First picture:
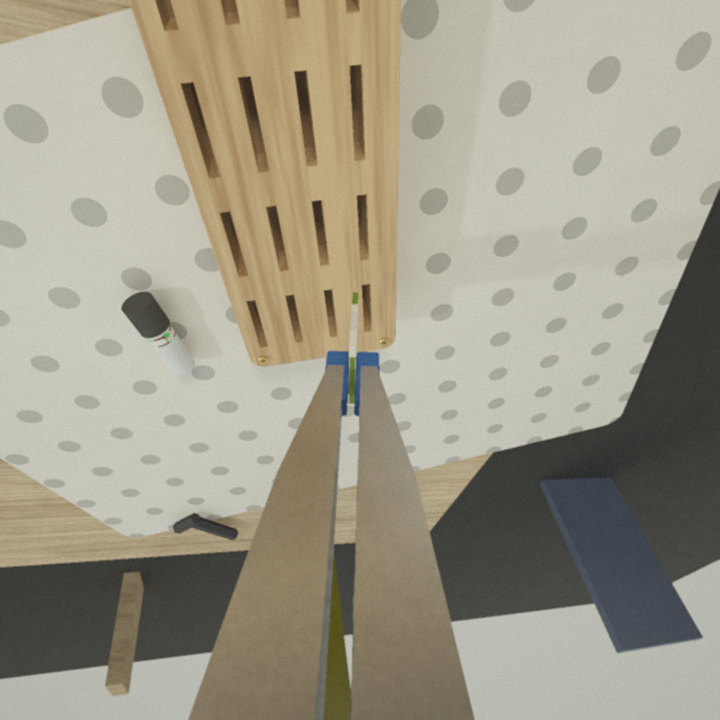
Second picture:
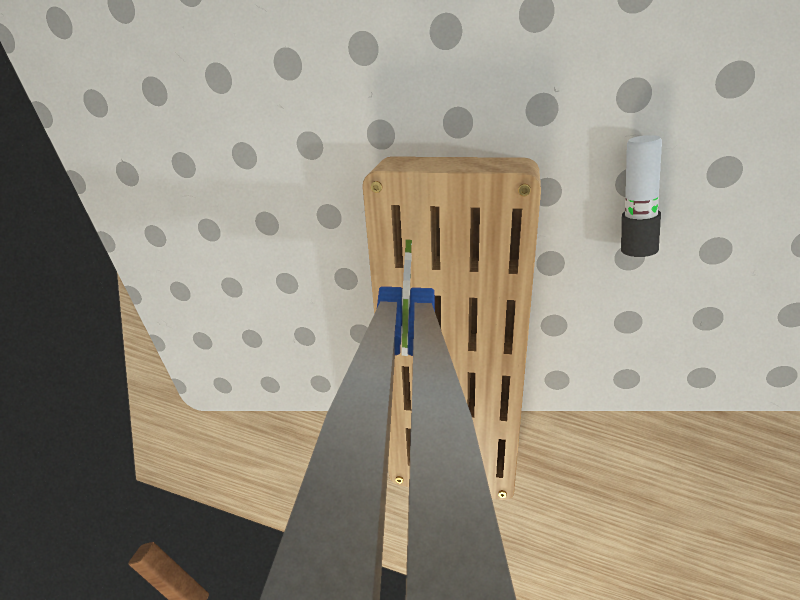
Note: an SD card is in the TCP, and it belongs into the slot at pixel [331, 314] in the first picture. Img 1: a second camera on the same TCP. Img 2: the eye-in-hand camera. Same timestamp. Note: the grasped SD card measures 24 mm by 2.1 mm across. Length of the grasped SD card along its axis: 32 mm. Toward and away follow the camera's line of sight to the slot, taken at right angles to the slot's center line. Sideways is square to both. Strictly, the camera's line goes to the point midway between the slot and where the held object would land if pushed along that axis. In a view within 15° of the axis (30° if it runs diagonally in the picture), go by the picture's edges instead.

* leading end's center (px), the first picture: (354, 320)
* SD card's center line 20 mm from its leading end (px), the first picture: (353, 353)
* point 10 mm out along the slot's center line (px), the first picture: (334, 332)
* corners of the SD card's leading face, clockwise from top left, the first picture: (352, 291), (358, 292), (356, 346), (351, 346)
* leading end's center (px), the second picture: (408, 267)
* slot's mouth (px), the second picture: (435, 239)
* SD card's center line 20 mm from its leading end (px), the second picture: (406, 303)
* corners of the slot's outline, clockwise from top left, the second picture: (430, 206), (439, 206), (440, 270), (431, 269)
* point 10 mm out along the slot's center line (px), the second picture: (430, 250)
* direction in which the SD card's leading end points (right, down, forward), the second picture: [0.02, -0.63, 0.78]
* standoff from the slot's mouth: 12.0 mm
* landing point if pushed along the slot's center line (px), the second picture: (414, 254)
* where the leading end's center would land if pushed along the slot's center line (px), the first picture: (350, 299)
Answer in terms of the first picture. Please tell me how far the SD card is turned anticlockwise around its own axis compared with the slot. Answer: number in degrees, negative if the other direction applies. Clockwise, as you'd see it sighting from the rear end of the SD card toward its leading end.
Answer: -4.9
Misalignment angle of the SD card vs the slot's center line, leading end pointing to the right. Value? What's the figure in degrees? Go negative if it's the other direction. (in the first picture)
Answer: 9.1
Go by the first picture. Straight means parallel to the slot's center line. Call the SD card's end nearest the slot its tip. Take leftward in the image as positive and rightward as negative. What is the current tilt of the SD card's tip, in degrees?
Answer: -9.1°
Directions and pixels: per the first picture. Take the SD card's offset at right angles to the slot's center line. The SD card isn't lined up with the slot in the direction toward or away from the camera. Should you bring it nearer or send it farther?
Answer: Farther
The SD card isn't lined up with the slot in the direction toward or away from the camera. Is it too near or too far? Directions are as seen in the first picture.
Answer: Too near
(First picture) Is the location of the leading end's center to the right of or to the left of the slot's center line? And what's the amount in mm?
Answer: 8.5 mm right
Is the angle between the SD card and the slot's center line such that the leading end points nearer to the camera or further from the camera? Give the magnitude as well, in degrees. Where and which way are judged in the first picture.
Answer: 10.4° further
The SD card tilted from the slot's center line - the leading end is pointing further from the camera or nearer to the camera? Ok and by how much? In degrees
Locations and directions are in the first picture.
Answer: 10.4° further
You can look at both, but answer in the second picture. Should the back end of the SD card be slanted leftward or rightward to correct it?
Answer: It should be slanted leftward.
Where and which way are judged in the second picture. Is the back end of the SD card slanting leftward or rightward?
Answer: It slants rightward.
